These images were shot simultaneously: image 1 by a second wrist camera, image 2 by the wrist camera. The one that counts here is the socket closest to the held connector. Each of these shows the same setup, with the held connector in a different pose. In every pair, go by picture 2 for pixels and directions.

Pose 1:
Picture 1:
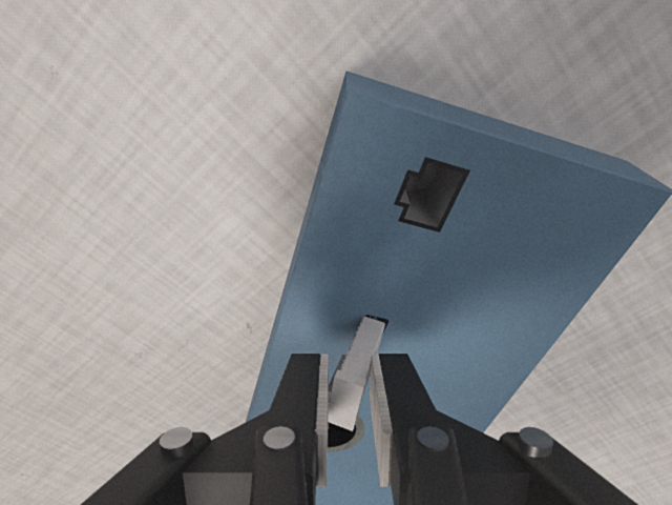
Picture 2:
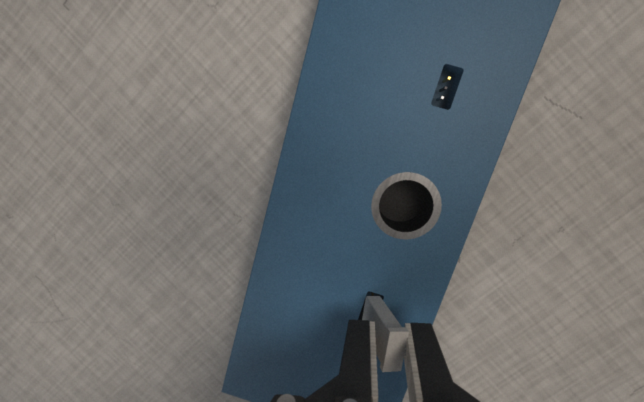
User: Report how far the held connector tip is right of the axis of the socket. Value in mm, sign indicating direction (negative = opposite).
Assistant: -0.1
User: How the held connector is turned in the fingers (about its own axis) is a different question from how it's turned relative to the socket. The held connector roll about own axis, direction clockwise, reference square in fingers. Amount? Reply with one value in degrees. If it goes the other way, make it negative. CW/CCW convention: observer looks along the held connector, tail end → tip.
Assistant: 8
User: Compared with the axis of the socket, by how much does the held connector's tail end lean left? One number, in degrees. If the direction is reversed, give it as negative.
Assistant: -17
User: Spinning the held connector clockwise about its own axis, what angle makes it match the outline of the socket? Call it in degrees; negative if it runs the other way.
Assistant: 9
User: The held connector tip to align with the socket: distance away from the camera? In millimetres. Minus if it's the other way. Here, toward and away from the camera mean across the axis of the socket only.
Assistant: -0.3
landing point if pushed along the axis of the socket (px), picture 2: (370, 309)
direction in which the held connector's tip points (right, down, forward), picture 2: [-0.20, -0.24, 0.95]
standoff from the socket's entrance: 1.0 mm

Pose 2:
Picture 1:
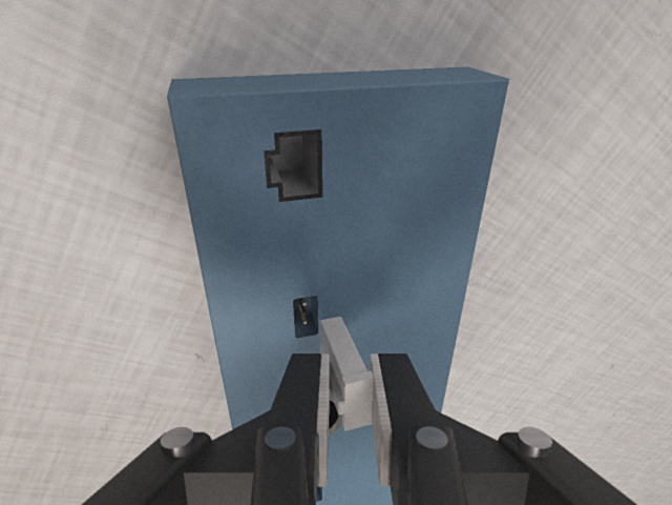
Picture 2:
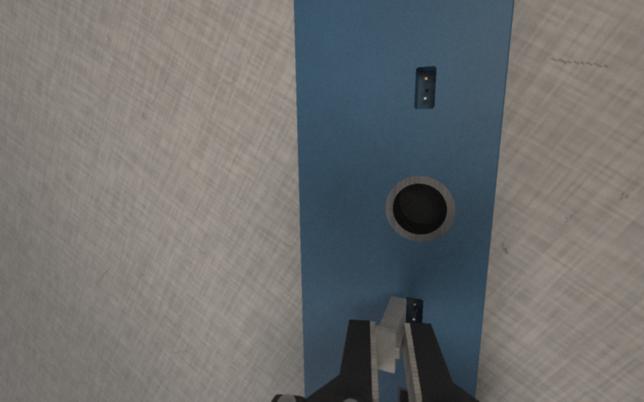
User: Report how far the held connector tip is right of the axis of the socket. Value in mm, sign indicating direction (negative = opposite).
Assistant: -5.3
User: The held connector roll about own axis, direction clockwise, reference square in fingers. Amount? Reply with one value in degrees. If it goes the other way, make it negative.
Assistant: 0
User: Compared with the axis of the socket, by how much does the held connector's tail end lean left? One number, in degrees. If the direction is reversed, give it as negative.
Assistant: 0
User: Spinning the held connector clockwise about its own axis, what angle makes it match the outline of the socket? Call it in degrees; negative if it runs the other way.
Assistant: 0
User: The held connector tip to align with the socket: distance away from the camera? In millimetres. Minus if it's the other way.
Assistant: 1.8
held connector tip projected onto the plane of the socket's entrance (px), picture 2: (400, 304)
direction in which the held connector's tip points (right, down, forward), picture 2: [0.39, -0.24, 0.89]
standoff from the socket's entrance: 5.5 mm

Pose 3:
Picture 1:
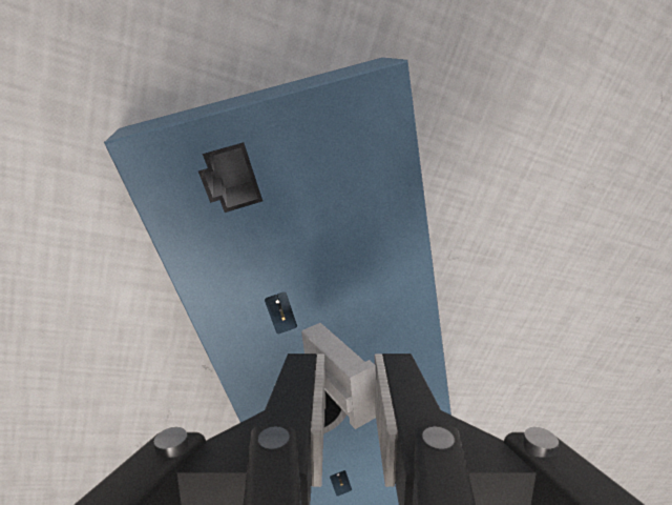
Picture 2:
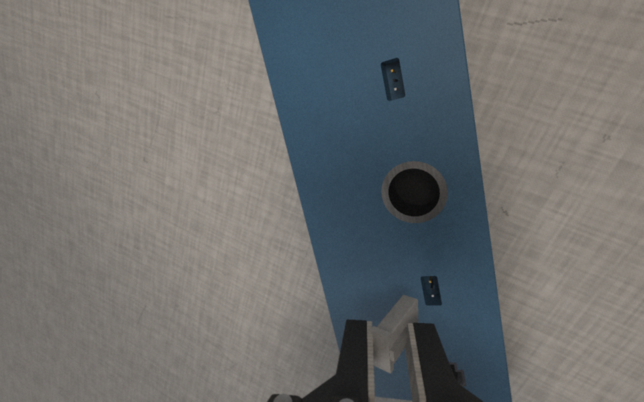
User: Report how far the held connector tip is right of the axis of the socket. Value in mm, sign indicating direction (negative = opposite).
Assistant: -5.7
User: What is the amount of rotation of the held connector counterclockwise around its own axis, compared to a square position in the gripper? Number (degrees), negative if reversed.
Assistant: 6
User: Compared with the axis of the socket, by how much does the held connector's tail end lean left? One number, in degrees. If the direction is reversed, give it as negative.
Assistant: 17
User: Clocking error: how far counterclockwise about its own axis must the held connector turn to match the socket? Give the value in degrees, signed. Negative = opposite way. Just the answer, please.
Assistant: 9
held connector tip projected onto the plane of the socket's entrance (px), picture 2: (415, 287)
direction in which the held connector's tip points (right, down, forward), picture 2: [0.61, -0.33, 0.72]
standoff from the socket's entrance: 15.5 mm

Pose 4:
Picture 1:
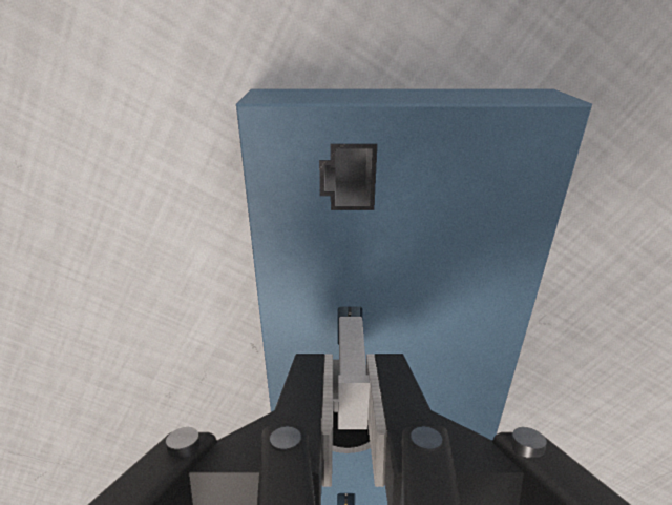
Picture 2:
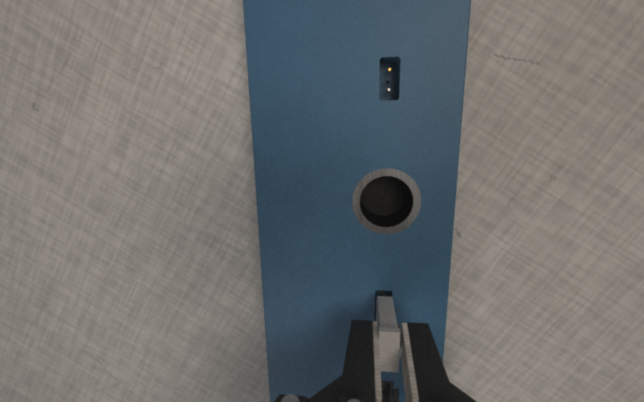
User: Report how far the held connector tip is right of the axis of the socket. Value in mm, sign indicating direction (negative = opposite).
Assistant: 0.0
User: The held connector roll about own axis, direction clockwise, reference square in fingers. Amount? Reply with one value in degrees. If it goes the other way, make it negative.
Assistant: 0
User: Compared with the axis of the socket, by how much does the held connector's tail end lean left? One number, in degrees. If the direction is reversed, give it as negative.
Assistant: 0
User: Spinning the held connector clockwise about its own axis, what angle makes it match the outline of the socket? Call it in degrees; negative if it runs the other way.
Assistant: 0
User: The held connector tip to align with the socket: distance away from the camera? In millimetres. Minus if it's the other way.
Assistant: 0.0
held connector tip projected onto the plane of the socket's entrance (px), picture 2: (383, 306)
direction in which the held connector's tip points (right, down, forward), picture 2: [0.11, -0.24, 0.97]
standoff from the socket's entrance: 3.1 mm

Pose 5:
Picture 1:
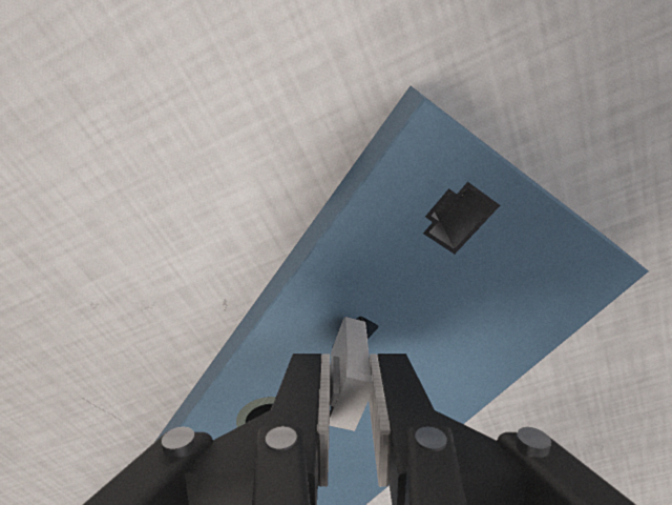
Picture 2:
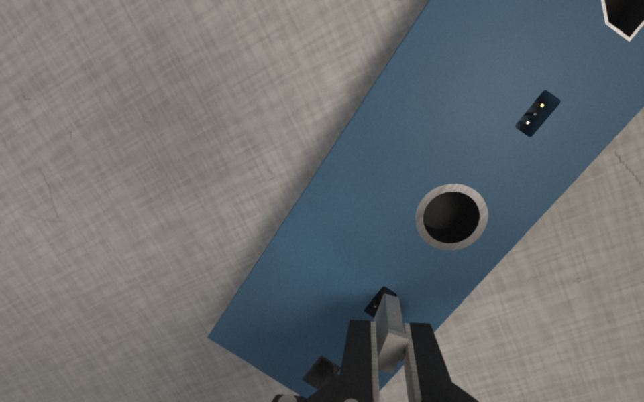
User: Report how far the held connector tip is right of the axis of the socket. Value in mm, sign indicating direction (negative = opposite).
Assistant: 1.7
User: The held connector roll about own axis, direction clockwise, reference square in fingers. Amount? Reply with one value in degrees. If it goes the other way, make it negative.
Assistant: 17
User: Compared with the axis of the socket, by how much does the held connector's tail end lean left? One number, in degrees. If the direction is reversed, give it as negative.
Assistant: 1
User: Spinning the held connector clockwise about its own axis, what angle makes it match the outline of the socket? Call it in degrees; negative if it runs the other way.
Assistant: 17
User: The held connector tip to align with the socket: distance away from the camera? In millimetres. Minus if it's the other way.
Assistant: -1.5
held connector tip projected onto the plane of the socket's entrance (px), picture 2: (385, 306)
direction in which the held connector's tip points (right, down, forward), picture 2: [0.12, -0.30, 0.95]
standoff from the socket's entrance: 1.8 mm

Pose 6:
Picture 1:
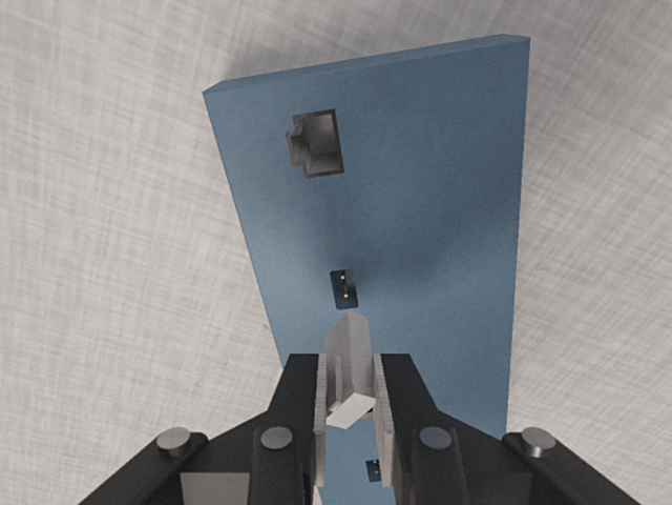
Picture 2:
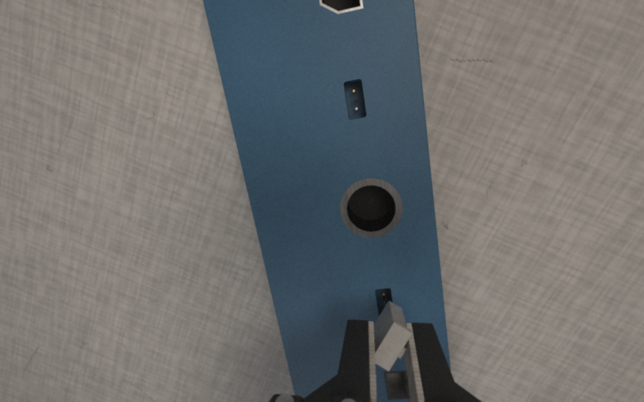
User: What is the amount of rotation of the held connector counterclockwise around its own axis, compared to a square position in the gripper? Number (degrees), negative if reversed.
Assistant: -29
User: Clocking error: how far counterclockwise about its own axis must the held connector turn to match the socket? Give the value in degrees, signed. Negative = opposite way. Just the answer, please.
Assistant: 38
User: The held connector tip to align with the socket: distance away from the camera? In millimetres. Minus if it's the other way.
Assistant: 2.0
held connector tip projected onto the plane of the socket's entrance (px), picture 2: (384, 298)
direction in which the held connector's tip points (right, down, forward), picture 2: [0.13, -0.04, 0.99]
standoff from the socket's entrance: 13.1 mm
